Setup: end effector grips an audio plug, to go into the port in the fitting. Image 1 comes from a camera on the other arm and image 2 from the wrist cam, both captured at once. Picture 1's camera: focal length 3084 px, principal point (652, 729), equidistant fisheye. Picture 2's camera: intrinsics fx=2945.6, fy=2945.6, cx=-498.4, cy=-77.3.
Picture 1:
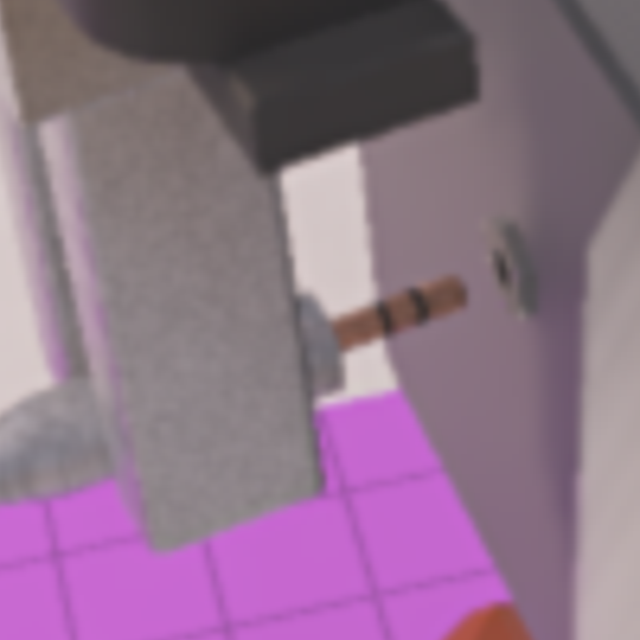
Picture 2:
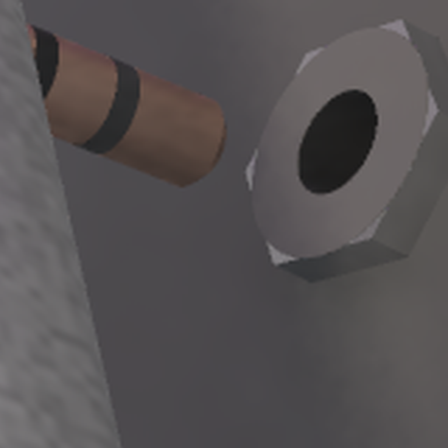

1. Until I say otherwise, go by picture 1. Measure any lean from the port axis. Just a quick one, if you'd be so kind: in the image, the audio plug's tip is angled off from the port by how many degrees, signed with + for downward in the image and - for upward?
-4°
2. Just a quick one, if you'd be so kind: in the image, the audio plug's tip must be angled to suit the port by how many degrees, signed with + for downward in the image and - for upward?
+4°
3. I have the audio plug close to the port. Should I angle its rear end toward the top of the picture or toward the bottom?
Top
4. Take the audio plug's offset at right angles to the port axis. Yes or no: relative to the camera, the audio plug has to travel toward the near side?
No
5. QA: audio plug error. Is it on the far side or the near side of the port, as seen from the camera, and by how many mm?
Near side, 2 mm
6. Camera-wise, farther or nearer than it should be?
Nearer
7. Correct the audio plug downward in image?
No
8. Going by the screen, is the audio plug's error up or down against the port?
The error is down on the screen.
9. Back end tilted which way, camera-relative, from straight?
Toward the camera.
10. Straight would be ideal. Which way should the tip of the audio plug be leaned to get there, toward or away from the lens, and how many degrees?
Toward the lens, 3°
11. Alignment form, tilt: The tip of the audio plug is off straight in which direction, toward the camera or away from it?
The tip is off straight by 3° away from the camera.
